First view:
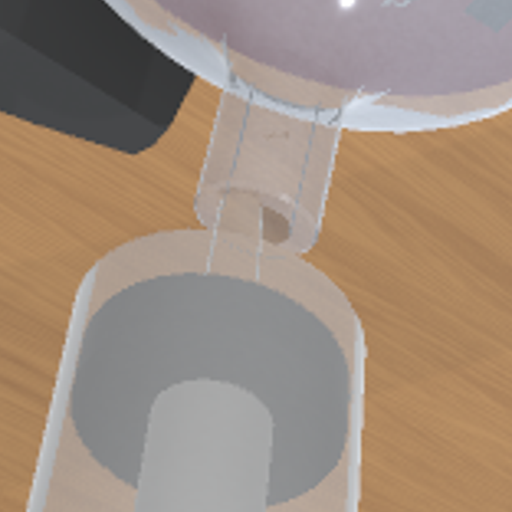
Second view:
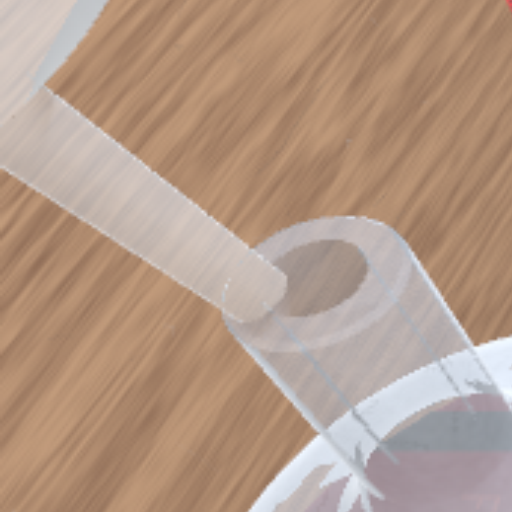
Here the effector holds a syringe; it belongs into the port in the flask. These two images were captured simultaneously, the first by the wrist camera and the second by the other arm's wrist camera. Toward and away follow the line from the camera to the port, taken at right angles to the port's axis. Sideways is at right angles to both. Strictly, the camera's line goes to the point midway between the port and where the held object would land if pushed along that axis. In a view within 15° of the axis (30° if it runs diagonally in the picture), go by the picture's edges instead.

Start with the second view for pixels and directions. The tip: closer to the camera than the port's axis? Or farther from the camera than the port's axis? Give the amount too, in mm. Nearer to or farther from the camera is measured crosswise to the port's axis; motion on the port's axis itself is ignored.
0.2 mm closer
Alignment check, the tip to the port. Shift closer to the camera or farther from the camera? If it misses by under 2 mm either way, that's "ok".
ok
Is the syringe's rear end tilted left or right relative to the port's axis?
left
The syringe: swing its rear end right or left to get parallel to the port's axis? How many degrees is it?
15° right
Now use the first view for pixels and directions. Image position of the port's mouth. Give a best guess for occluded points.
(256, 223)
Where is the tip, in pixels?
(241, 208)
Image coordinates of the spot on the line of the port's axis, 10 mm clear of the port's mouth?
(235, 313)
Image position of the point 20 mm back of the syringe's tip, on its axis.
(221, 353)
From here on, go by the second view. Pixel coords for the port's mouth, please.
(313, 277)
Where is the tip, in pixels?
(261, 297)
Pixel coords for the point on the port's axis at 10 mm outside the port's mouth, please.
(216, 147)
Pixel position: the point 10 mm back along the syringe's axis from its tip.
(96, 179)
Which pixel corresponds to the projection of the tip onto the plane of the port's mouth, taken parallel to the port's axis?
(267, 305)
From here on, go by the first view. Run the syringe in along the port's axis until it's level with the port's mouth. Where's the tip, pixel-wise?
(242, 202)
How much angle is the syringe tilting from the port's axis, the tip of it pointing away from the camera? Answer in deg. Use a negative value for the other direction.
18
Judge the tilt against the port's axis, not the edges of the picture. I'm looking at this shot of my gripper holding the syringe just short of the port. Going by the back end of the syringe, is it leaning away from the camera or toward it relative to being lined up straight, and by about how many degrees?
Toward the camera, 18°
